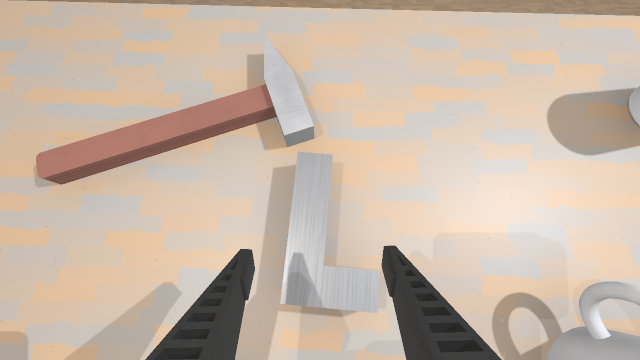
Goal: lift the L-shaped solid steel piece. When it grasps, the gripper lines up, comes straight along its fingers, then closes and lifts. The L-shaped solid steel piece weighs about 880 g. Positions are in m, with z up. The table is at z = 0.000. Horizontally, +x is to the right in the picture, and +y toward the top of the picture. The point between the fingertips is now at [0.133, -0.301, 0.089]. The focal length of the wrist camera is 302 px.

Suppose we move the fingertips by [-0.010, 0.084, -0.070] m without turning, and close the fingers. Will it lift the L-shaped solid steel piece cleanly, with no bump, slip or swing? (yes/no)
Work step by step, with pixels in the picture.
Open fingertips: [266, 152] and [346, 150]
Their height above the table: 0.019 m
Way in: clear.
The fingers overlap it by 0.021 m from their tips.
Width at the pads: 0.026 m
Once gripped, the pads press on it head-on.
Weight: about 880 g
Center of mass: [318, 241]
That's more twist than the pads can resist.
Answer: no

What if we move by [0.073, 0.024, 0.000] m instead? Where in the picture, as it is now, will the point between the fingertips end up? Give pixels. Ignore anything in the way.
[458, 210]

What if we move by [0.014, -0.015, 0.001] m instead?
[348, 288]
